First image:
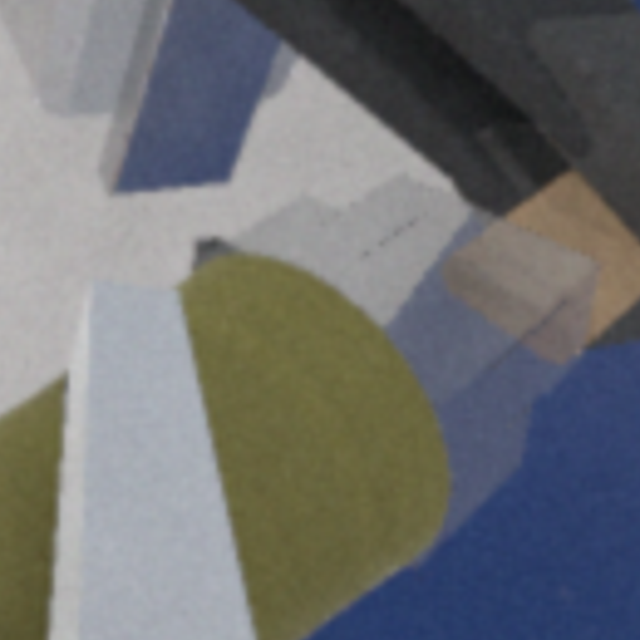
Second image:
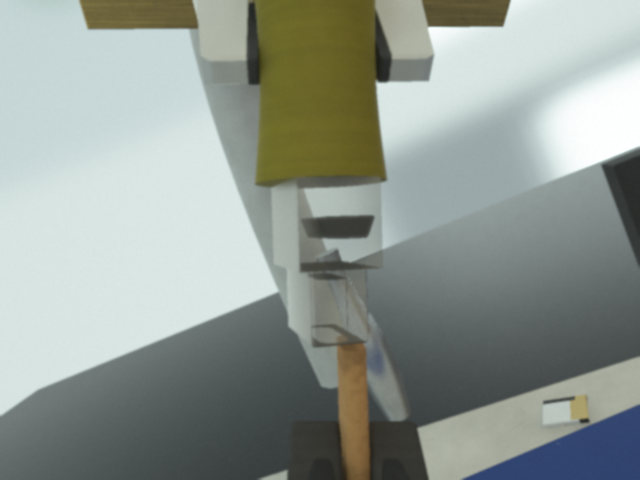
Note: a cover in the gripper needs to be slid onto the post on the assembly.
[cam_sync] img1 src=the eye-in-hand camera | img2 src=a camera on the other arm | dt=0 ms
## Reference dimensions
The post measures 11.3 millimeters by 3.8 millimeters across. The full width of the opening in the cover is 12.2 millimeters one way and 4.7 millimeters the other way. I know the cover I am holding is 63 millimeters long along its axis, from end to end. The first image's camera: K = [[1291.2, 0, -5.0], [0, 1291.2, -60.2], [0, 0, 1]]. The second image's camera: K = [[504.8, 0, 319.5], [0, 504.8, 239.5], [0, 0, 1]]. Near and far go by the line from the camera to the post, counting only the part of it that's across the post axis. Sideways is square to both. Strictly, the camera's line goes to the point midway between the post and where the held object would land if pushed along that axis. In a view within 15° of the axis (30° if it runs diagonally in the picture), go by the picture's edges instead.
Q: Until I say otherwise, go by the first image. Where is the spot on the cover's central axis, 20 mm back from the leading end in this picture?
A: [332, 380]

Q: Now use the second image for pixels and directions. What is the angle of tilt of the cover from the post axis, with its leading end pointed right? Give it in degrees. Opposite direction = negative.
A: 0

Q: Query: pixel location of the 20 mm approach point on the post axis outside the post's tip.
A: [346, 220]

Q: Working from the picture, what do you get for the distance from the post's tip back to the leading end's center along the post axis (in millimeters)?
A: 2.0 mm

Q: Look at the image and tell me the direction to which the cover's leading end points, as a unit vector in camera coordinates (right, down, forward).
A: [0.03, 1.00, 0.03]

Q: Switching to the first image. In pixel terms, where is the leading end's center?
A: [487, 262]

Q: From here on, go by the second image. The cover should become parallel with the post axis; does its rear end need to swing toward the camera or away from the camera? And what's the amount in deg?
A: Toward, 1°

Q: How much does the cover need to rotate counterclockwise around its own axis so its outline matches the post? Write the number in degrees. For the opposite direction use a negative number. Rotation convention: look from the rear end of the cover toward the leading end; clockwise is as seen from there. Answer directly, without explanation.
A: -11

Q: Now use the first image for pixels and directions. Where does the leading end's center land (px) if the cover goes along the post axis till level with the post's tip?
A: [500, 252]

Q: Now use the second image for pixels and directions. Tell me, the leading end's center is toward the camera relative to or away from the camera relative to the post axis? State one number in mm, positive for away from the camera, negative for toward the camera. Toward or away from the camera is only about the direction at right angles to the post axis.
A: -2.4

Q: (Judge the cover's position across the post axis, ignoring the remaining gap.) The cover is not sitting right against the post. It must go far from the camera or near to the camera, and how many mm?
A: Far from the camera, by 2.4 mm.

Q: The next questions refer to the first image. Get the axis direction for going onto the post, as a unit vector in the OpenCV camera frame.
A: [0.75, -0.23, 0.62]

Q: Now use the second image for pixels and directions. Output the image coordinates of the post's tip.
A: [350, 342]

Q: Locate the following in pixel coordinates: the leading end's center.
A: [325, 334]

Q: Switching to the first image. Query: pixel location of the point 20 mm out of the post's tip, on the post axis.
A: [354, 427]

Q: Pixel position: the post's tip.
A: [505, 308]

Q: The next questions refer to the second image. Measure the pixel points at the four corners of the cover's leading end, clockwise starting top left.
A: [287, 327], [335, 323], [370, 342], [312, 348]

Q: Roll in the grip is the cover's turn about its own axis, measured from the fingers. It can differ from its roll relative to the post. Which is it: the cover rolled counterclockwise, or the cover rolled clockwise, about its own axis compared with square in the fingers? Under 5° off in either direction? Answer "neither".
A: Counterclockwise

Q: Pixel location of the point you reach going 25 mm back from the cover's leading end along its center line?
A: [320, 176]

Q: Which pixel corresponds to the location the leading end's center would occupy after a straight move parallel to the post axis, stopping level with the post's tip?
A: [326, 346]

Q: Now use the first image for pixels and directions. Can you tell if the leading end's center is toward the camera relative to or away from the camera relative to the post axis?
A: Toward

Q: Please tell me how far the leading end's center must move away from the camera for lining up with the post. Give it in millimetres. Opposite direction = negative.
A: 3.3
